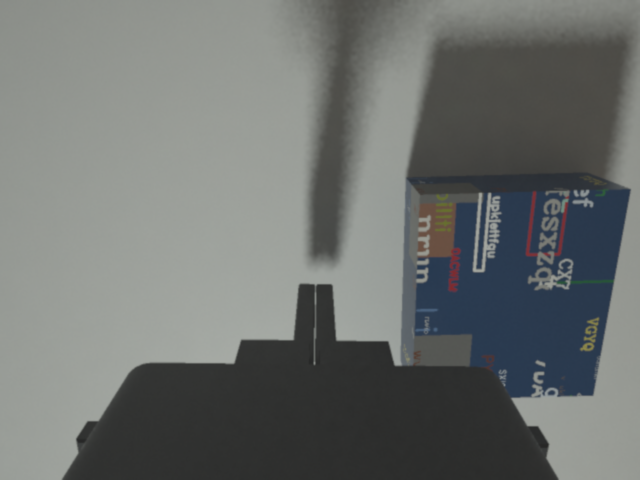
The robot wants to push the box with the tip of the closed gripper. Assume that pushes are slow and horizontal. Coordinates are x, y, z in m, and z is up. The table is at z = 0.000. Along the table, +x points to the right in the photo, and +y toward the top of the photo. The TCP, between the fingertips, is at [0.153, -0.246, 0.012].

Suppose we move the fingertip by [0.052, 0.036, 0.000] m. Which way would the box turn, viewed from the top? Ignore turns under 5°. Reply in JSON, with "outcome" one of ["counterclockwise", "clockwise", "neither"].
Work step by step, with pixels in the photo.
The push goes from [315, 316] to [498, 200].
In the photo, it goes mostly right.
The center of mass is at [499, 286].
The push's line passes above the center of mass.
Pushing right, above the center of mass, turns it clockwise.
Answer: {"outcome": "clockwise"}

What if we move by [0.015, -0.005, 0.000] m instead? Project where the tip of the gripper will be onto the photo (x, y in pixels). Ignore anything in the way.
[362, 330]

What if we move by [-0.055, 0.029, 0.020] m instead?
[93, 250]

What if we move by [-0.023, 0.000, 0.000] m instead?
[240, 316]

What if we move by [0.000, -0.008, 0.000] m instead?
[315, 338]
